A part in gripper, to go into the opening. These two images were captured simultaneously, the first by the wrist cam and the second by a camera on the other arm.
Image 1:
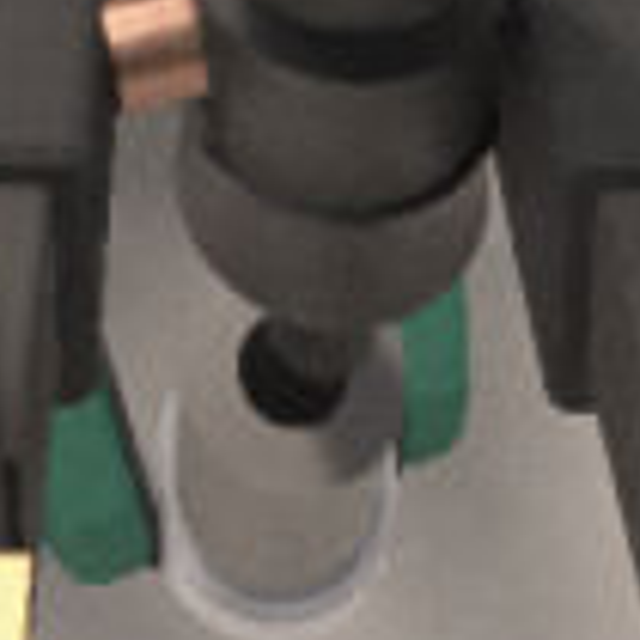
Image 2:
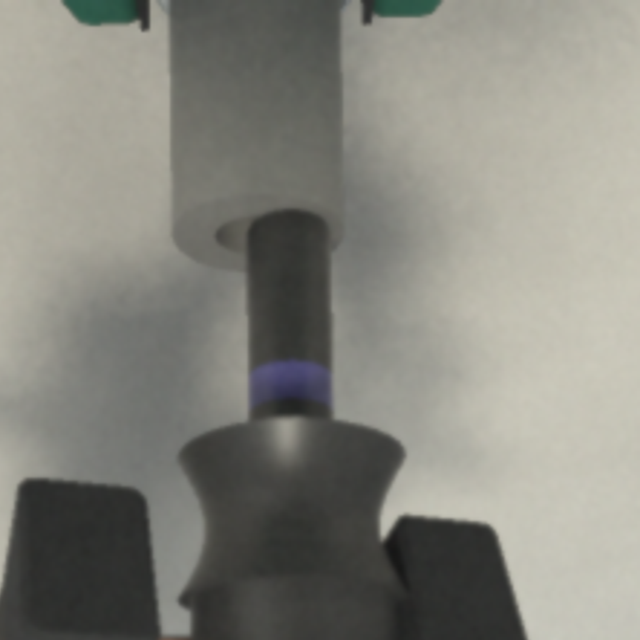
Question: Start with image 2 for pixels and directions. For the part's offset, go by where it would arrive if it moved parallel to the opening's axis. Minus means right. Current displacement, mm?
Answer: -2 mm
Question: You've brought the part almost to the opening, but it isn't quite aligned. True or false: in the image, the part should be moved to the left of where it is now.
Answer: True
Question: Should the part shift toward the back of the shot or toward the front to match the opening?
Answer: Toward the back
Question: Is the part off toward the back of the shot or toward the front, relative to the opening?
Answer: Toward the front
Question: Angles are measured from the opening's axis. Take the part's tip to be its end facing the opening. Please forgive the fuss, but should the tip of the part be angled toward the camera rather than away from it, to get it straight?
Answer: Yes
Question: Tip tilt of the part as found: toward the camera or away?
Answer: As found, the tip is tilted 6° away from the camera.
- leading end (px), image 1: (320, 326)
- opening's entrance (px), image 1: (292, 368)
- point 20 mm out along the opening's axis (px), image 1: (321, 215)
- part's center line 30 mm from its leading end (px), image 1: (343, 12)
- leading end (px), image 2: (288, 231)
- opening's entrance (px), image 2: (258, 236)
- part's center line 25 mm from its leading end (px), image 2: (292, 583)
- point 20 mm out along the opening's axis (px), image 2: (262, 516)
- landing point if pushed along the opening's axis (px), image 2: (288, 226)
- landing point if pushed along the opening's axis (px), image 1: (319, 328)
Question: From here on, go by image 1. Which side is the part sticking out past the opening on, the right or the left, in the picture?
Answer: right
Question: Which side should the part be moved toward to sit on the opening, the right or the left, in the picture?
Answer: left
